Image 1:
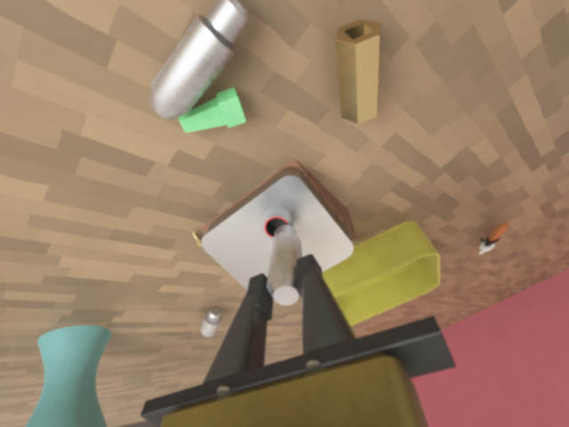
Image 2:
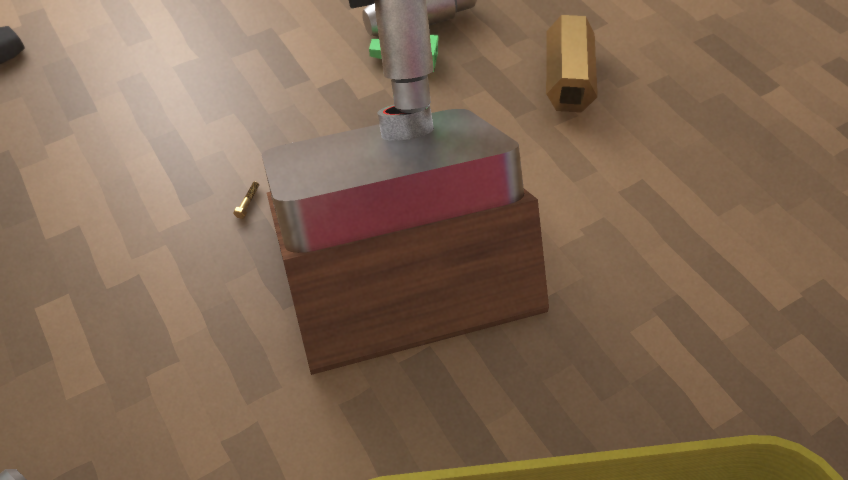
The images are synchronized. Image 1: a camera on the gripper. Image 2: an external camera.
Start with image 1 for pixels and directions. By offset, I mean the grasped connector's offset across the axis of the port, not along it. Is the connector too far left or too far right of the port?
right
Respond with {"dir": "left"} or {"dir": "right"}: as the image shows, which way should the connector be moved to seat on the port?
{"dir": "left"}
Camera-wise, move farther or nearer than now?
Nearer
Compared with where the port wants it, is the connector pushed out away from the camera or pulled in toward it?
Pushed out
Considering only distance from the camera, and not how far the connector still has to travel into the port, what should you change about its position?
Move it closer to the camera
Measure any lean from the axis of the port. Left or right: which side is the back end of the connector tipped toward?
Right
